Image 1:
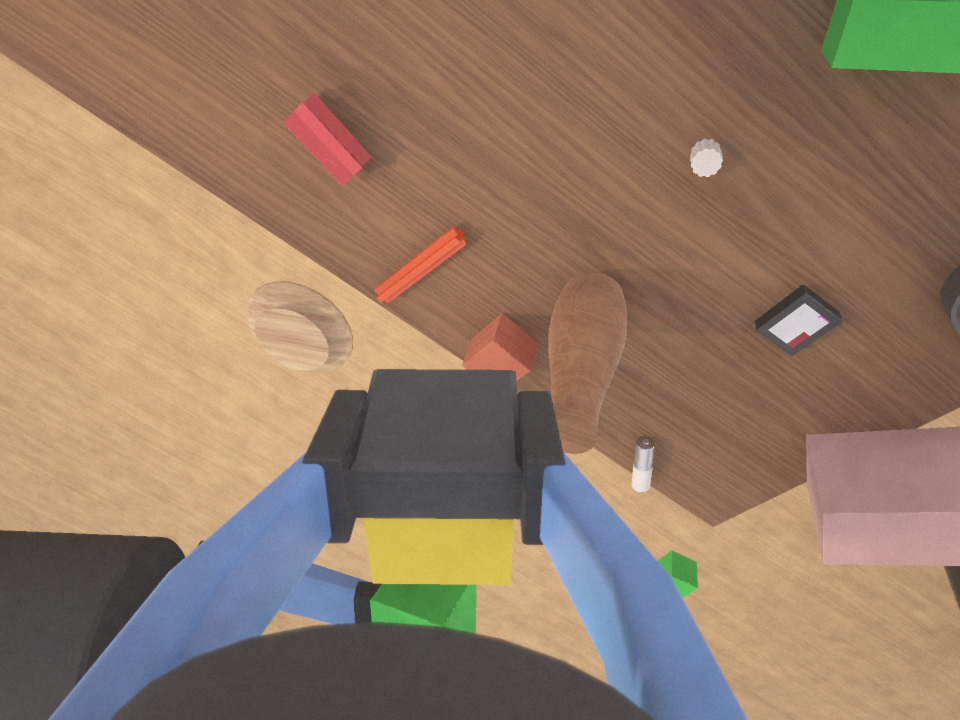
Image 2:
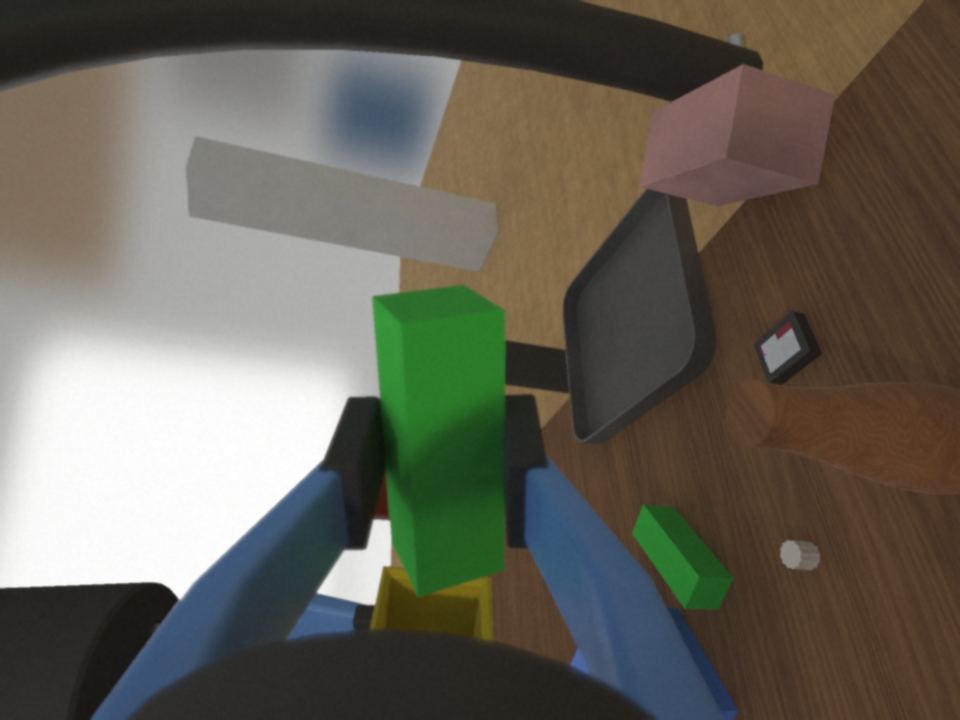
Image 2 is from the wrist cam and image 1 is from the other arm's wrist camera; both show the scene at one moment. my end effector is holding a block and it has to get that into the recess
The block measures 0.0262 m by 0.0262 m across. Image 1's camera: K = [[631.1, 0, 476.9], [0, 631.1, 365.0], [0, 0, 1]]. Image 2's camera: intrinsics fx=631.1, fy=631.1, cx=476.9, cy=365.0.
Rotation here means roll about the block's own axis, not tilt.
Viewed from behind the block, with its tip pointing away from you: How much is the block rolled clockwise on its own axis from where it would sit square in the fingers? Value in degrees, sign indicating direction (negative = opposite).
-23
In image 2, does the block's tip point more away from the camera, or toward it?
Away
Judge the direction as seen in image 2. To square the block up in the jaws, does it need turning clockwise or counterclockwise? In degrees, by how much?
Clockwise, 23°
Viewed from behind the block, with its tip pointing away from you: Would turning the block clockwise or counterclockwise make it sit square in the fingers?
Clockwise
